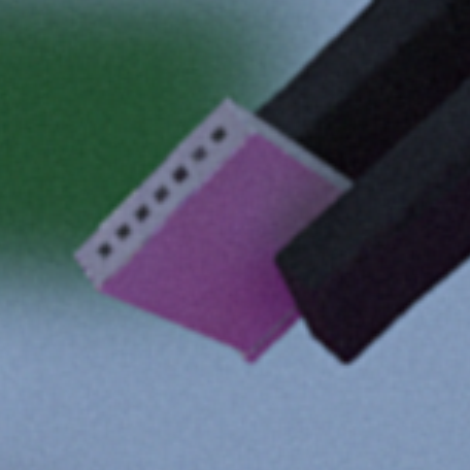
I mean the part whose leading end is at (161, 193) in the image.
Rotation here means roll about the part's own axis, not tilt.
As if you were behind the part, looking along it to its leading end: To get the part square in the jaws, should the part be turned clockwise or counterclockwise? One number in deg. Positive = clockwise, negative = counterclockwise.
9
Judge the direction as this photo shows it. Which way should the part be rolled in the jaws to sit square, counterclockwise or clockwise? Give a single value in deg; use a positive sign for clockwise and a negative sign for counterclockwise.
-9
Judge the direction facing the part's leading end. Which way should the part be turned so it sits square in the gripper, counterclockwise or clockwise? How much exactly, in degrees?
Counterclockwise, 9°
